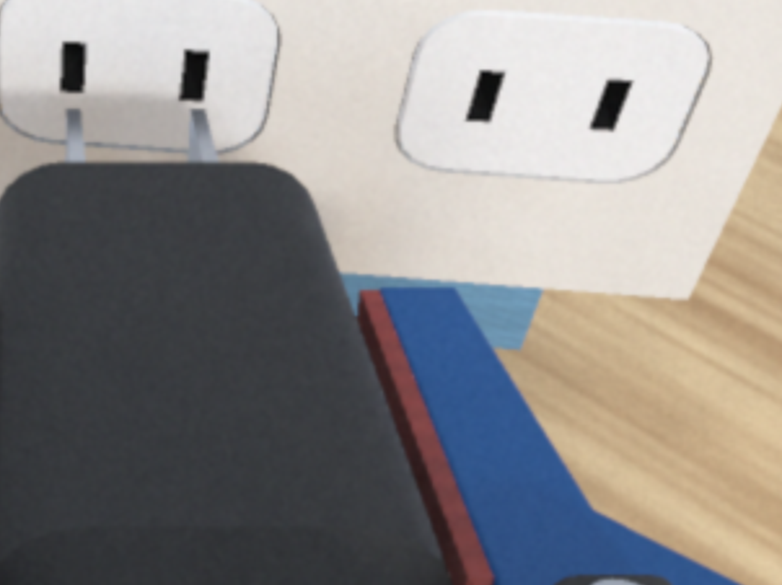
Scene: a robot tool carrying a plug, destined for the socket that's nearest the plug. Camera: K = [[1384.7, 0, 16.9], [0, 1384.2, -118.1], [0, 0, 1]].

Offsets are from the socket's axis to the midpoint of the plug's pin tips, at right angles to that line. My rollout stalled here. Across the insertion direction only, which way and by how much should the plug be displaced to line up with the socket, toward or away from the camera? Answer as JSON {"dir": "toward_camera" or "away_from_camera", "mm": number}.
{"dir": "toward_camera", "mm": 3.3}

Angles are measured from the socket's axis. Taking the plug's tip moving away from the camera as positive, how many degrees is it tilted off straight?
16°

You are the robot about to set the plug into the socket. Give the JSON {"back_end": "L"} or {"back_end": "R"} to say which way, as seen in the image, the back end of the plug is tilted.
{"back_end": "R"}

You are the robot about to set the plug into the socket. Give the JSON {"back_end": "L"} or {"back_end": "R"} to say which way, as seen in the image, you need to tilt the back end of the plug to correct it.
{"back_end": "L"}
